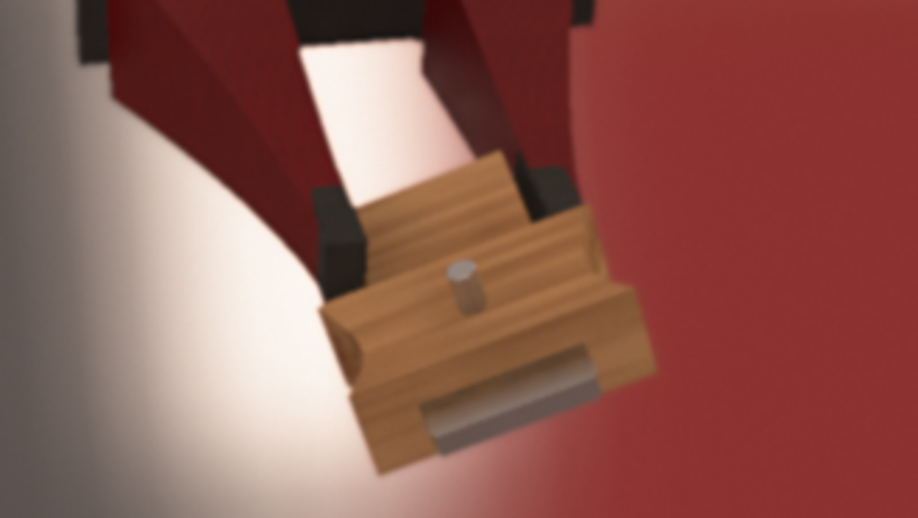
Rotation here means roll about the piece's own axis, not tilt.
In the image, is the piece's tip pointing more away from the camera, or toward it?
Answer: Toward

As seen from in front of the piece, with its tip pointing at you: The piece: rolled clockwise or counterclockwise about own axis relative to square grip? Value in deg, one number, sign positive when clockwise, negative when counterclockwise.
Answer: -19

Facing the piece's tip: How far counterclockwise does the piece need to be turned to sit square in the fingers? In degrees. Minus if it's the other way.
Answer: -19
